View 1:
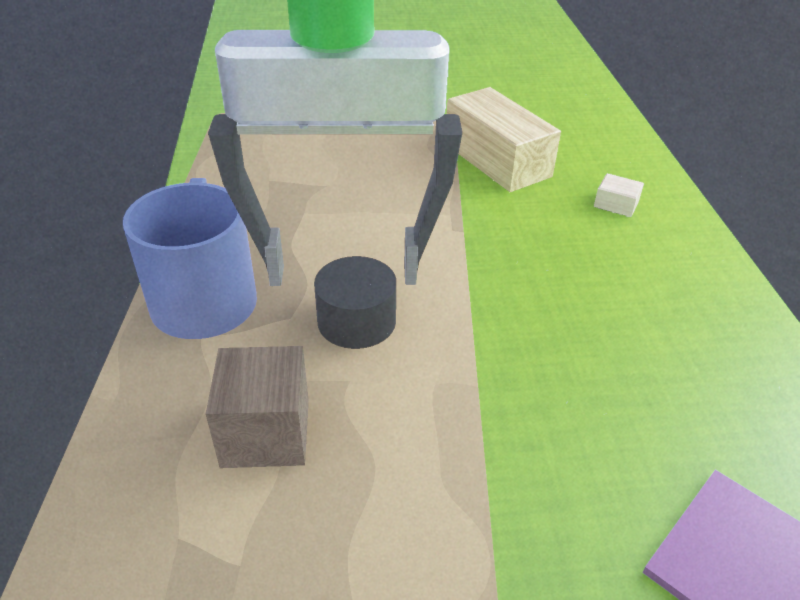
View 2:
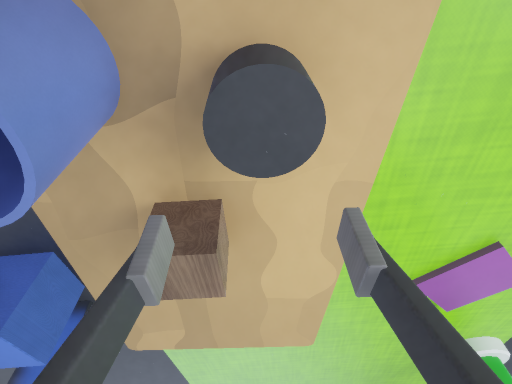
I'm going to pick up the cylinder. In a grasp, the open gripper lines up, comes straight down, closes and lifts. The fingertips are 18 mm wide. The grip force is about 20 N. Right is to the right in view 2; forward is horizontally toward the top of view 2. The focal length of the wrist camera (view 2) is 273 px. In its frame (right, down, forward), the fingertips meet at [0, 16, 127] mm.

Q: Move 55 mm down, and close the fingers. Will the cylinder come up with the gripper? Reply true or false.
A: false

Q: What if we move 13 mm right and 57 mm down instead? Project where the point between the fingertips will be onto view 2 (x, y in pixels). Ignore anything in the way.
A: [273, 160]
